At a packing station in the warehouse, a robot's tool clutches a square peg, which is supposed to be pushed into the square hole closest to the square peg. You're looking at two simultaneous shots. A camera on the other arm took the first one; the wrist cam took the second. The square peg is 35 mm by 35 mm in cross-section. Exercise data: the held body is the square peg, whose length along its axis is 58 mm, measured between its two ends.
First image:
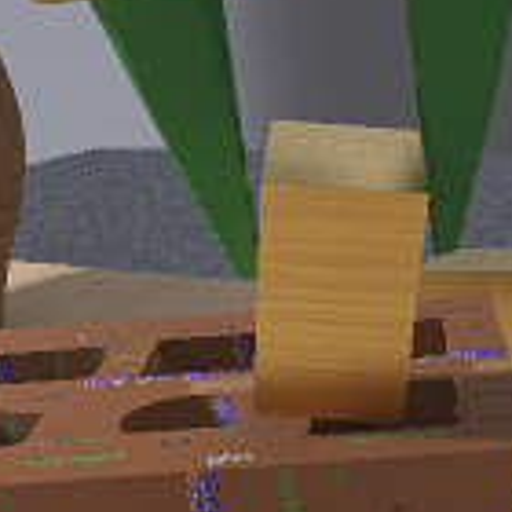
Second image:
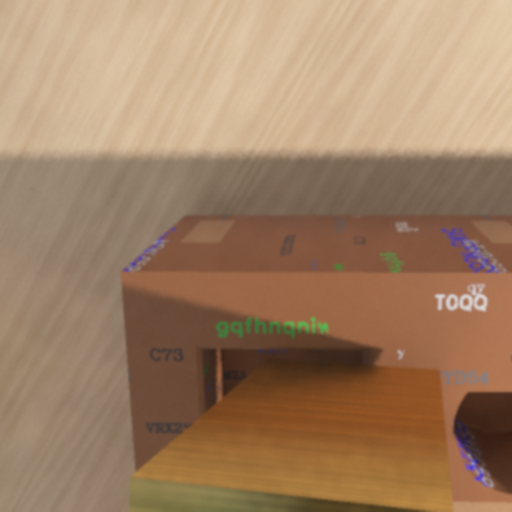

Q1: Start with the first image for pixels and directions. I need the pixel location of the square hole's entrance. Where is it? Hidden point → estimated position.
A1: [387, 402]
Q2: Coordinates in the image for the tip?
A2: [329, 379]
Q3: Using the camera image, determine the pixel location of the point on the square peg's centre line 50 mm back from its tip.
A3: [344, 190]
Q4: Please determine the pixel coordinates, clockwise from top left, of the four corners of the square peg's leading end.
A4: [263, 337], [399, 347], [402, 424], [253, 414]
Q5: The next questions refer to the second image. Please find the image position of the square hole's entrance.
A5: [285, 427]
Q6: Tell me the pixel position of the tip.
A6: [350, 450]
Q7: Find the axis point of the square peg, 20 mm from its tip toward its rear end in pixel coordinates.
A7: [335, 495]
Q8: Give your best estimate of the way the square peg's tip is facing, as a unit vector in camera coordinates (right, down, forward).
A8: [0.19, 0.04, 0.98]
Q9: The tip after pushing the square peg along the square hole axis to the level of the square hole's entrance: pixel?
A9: [349, 430]
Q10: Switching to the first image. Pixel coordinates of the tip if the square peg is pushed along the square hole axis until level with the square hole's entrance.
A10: [332, 405]
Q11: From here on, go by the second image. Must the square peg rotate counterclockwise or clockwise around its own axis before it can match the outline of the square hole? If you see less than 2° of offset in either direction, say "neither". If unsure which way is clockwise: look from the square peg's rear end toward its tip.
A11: neither
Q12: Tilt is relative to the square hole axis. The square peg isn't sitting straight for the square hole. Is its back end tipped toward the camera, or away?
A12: Toward
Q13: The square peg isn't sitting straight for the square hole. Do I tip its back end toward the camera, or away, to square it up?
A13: Away
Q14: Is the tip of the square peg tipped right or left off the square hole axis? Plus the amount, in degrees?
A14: Right, 10°
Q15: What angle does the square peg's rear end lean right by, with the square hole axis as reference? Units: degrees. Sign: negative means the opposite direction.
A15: -10
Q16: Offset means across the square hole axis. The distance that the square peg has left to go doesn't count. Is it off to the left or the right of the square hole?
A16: right
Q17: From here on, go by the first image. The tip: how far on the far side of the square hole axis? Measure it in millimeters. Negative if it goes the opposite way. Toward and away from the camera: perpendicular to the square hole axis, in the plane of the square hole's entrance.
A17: 1.1
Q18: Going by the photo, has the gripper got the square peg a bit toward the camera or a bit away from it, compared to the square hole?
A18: A bit away from the camera, 1.1 mm.
